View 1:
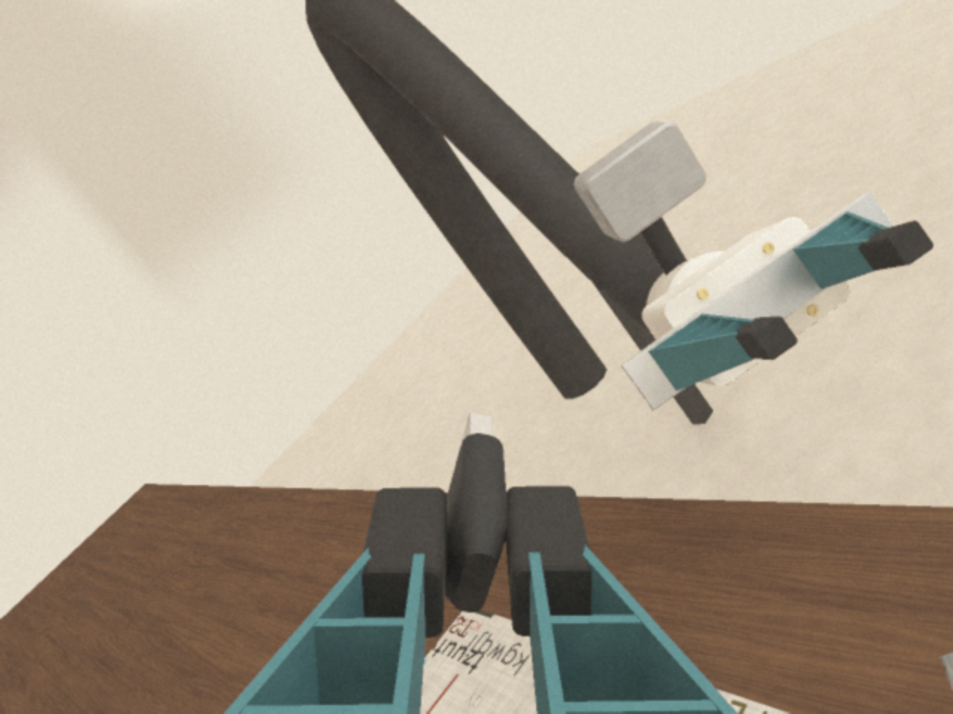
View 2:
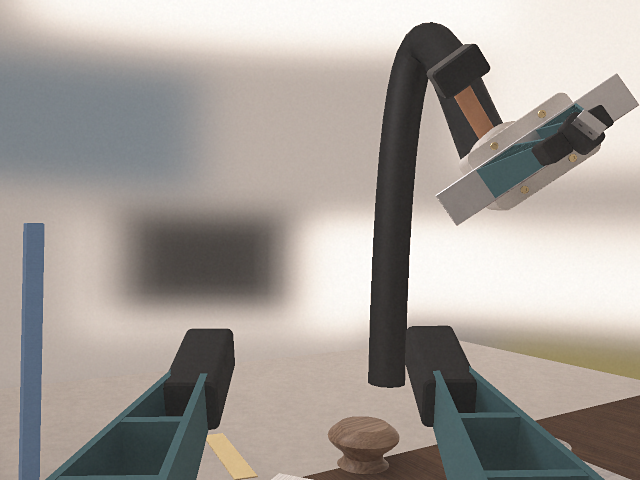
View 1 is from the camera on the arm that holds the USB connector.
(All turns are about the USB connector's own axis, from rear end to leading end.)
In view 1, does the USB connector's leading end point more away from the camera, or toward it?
Away
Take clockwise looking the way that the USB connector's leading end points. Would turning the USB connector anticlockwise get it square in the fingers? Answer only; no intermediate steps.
Yes
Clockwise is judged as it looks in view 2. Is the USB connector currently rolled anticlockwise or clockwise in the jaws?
Anticlockwise
